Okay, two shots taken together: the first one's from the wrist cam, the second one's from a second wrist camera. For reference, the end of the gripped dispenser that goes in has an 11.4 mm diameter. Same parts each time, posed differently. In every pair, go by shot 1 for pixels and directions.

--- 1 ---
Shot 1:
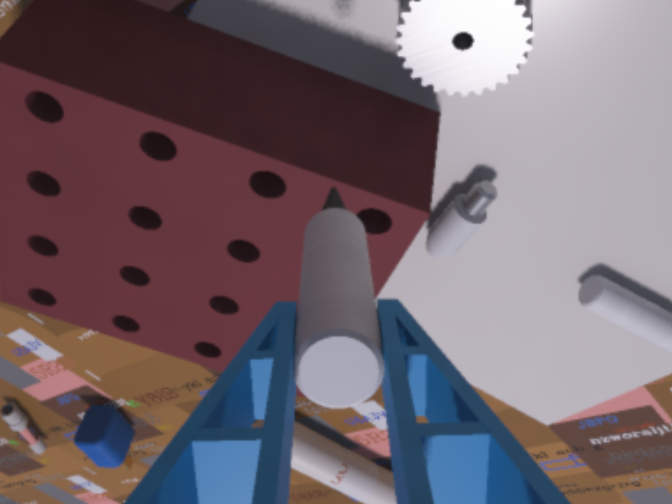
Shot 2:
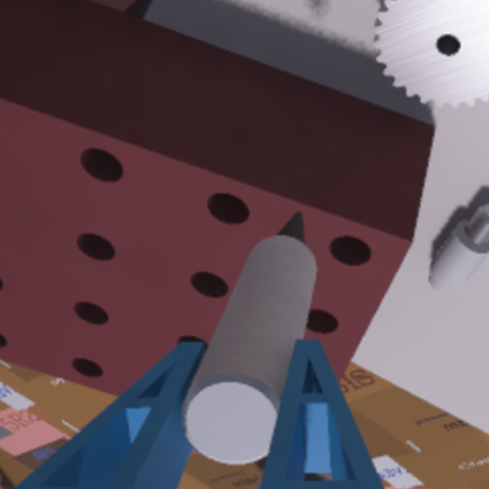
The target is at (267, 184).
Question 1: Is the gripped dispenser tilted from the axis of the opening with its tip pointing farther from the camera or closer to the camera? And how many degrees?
29° farther
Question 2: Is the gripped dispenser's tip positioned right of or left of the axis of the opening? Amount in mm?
20.7 mm right
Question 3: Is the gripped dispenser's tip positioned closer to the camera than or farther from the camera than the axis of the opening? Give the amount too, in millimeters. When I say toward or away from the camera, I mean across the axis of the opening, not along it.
13.2 mm closer
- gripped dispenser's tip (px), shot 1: (333, 190)
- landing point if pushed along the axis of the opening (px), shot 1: (337, 174)

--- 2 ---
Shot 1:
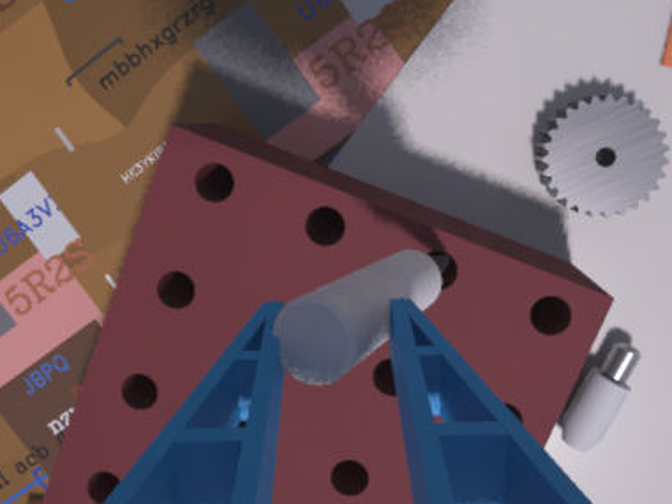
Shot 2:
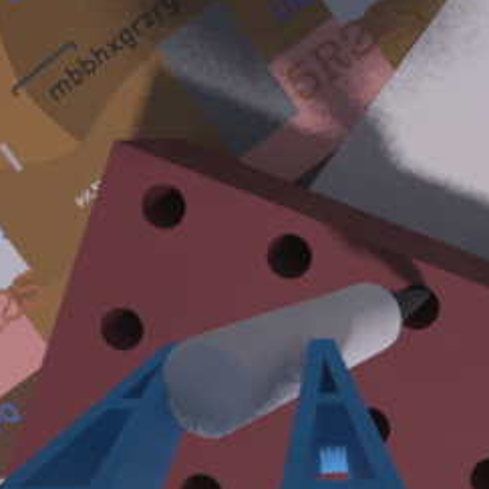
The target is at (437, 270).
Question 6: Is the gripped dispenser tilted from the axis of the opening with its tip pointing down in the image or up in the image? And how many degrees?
3° down
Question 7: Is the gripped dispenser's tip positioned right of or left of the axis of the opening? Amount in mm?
2.6 mm right
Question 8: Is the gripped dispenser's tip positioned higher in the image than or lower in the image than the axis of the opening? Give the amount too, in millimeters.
4.0 mm higher
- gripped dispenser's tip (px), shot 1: (446, 258)
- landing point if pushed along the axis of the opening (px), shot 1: (445, 258)

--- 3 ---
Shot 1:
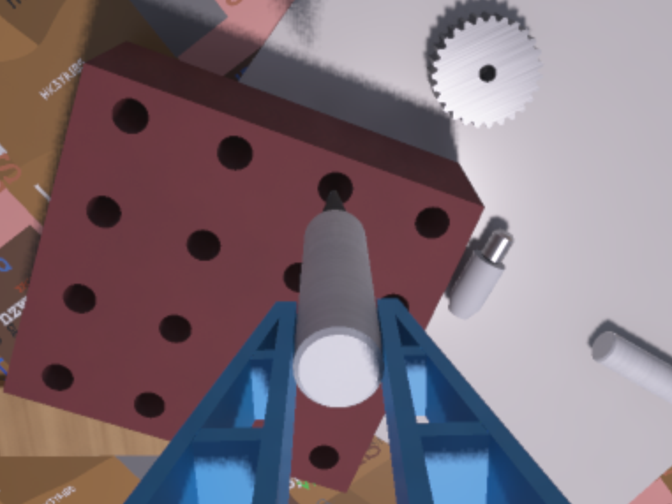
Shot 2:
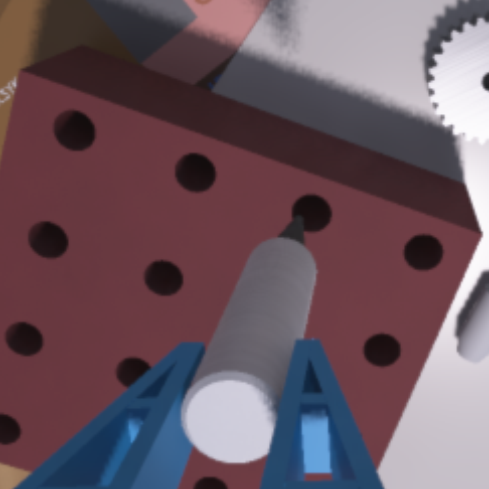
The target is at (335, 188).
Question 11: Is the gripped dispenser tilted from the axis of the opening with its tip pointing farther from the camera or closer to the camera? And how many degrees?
3° farther
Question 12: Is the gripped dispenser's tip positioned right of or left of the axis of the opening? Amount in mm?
0.7 mm left
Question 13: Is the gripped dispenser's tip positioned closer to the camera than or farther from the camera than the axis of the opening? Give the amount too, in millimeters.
8.8 mm closer
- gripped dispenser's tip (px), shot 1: (333, 193)
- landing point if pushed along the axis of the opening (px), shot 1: (332, 164)

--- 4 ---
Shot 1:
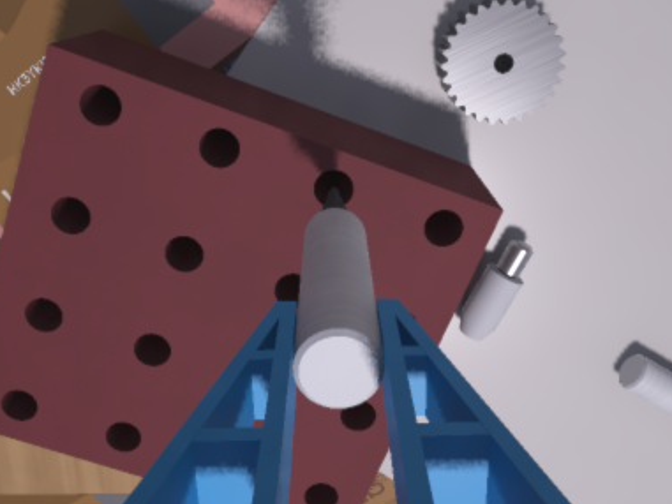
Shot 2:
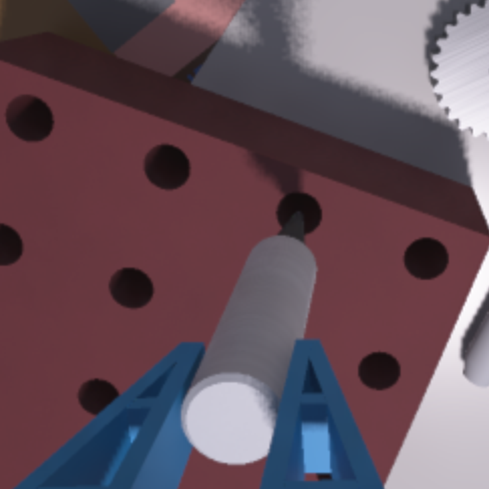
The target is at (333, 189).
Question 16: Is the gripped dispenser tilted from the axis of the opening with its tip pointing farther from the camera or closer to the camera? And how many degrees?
0°
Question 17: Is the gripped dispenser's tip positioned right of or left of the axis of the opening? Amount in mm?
0.0 mm
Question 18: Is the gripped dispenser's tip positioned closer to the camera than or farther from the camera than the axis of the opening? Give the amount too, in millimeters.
0.0 mm
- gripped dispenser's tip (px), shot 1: (333, 190)
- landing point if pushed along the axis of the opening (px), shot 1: (333, 189)
